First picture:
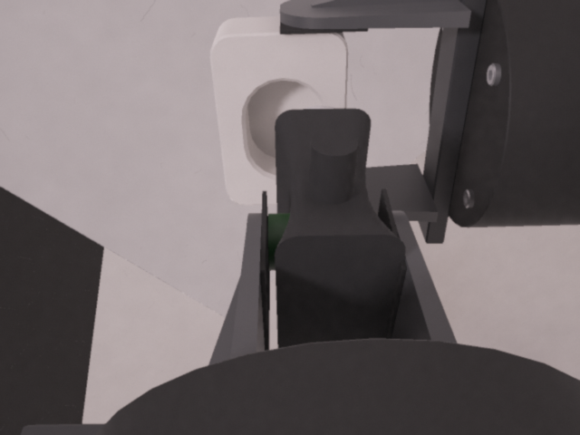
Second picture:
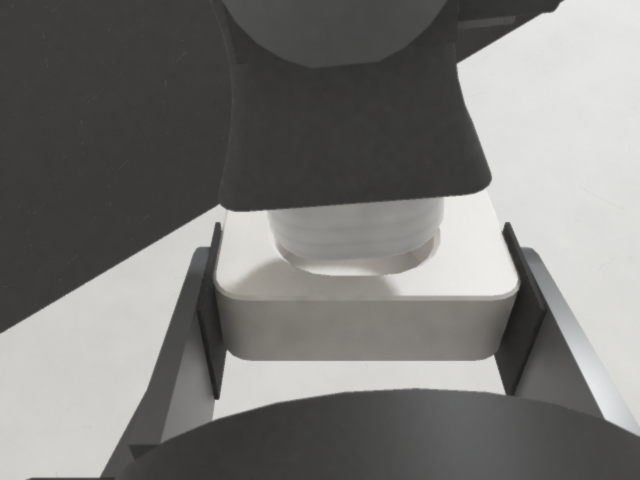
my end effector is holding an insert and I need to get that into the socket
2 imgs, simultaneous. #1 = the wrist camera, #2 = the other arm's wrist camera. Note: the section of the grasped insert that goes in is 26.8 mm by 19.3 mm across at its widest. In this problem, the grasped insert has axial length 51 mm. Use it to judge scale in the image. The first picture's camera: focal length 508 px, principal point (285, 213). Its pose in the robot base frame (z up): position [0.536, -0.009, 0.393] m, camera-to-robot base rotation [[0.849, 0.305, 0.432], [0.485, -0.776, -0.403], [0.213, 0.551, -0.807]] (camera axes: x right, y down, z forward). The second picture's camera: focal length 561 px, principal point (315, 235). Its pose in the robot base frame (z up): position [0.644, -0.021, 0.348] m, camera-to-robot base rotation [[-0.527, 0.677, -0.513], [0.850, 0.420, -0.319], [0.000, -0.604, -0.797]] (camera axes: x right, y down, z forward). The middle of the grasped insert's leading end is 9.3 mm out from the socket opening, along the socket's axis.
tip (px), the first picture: (317, 149)
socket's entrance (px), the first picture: (285, 132)
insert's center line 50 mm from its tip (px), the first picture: (334, 304)
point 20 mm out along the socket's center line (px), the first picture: (285, 169)
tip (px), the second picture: (356, 218)
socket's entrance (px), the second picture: (353, 229)
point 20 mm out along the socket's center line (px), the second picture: (359, 130)
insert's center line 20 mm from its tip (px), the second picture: (345, 102)
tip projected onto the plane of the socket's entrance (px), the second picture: (353, 261)
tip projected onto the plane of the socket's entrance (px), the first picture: (315, 133)
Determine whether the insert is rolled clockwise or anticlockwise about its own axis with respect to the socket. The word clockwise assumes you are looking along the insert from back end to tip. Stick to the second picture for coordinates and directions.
clockwise
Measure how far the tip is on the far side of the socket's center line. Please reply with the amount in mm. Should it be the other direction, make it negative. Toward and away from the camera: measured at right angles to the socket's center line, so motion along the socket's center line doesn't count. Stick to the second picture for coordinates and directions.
-8.3
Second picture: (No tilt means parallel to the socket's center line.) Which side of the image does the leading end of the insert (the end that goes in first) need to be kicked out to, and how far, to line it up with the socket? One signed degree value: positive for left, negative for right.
7°
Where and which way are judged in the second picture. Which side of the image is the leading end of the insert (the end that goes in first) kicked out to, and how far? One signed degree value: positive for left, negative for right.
-7°
